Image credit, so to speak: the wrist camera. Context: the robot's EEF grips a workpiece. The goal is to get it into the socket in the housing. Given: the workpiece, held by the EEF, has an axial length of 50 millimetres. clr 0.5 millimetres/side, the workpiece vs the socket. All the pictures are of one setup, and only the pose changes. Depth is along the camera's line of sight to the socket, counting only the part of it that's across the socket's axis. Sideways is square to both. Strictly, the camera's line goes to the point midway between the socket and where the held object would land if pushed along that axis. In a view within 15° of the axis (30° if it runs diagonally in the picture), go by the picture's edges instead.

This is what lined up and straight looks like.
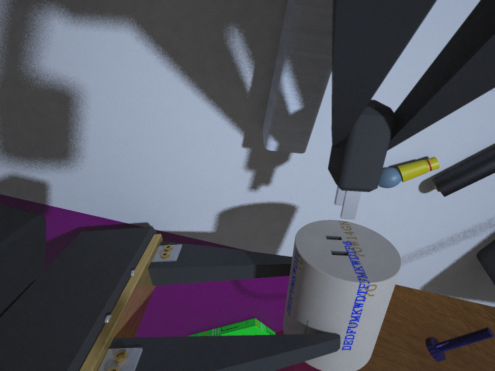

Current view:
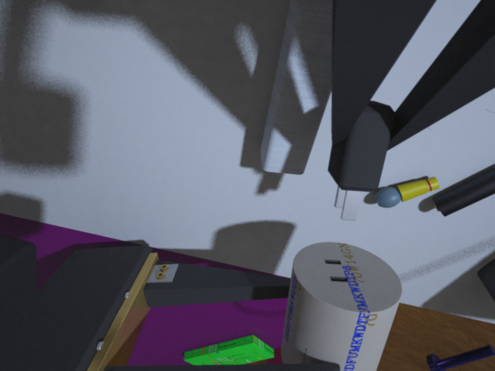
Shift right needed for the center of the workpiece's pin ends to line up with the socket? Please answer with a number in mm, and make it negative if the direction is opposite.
1.6

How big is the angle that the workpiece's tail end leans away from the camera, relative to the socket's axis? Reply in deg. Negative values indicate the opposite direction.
2

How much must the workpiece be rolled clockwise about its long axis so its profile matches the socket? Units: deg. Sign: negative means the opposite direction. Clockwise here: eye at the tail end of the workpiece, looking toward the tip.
0

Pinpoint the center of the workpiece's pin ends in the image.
(344, 213)

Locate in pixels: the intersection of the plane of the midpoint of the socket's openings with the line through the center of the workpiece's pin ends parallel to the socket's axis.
(333, 263)

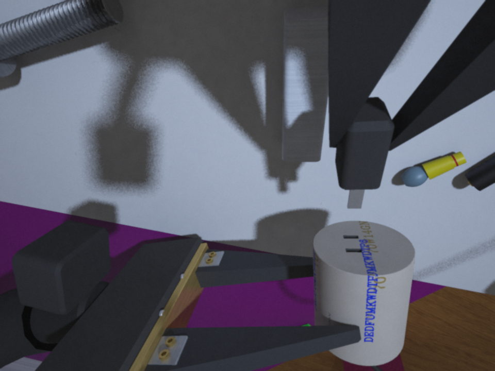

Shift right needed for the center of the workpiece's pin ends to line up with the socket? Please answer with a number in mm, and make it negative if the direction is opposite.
0.7

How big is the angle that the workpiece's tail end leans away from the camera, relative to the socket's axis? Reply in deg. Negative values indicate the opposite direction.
-20

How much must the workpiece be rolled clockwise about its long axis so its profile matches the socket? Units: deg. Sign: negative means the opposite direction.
2

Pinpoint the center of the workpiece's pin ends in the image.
(352, 198)

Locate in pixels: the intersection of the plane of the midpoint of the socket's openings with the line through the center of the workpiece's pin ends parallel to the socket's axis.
(350, 244)

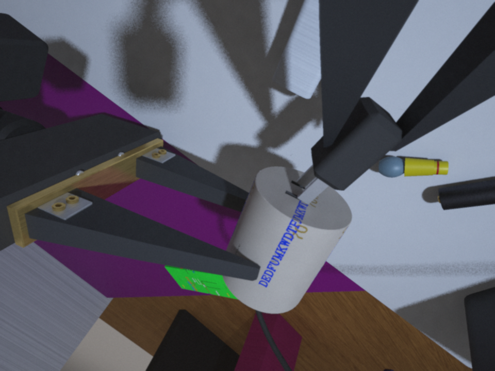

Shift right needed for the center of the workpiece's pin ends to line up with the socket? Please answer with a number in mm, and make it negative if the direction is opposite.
-3.0

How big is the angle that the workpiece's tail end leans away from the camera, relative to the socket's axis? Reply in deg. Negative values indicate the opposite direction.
0

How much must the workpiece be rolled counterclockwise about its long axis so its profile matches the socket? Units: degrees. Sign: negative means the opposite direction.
-17

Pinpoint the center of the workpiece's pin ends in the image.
(301, 192)

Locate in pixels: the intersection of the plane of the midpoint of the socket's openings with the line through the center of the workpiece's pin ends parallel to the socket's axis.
(300, 195)

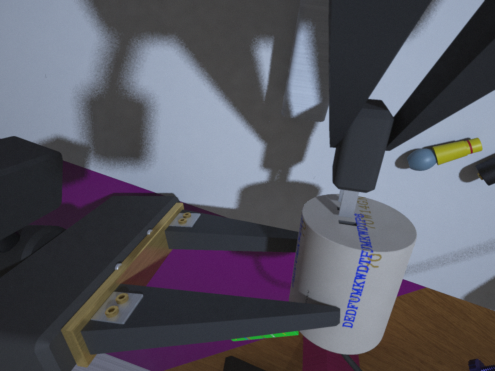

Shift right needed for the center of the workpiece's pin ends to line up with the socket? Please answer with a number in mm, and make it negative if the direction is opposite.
1.4

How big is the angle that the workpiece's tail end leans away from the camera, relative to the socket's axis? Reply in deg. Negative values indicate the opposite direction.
-4

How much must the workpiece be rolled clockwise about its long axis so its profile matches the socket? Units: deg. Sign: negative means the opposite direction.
-1

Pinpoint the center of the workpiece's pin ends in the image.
(344, 209)

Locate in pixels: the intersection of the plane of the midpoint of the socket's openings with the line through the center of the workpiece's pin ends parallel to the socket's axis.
(344, 212)
